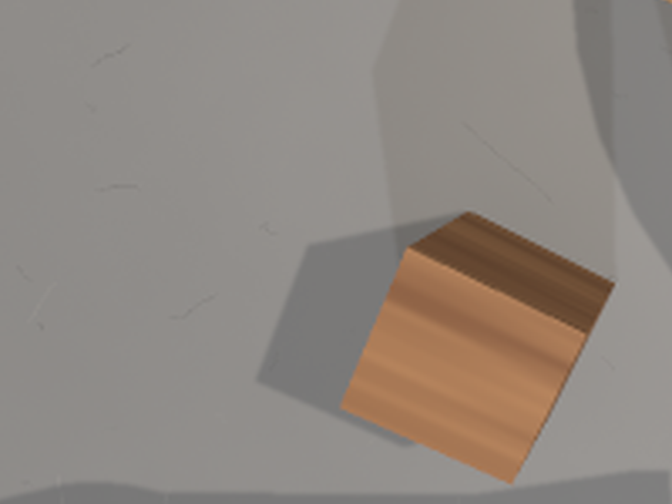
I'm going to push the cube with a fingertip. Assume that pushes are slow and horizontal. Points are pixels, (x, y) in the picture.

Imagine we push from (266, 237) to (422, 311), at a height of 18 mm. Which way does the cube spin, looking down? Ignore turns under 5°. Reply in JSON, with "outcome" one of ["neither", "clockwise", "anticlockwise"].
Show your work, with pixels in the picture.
In the picture, it goes mostly right.
The center of mass is at (489, 340).
The push's line passes through the center of mass.
Pushing right, through the center of mass, slides it with almost no turn.
Answer: {"outcome": "neither"}
